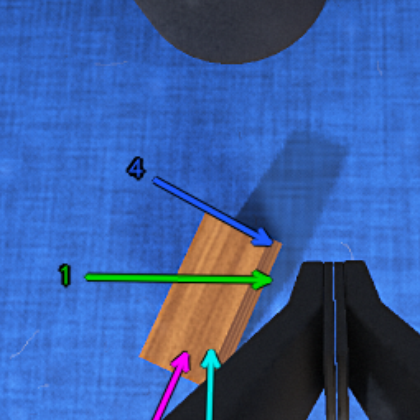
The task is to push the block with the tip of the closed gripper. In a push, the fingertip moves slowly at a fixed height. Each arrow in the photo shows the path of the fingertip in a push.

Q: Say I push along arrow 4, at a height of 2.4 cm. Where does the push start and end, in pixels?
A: From (155, 180) to (269, 242)

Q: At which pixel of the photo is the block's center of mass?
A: (219, 293)

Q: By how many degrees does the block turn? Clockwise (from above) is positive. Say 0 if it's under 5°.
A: 64
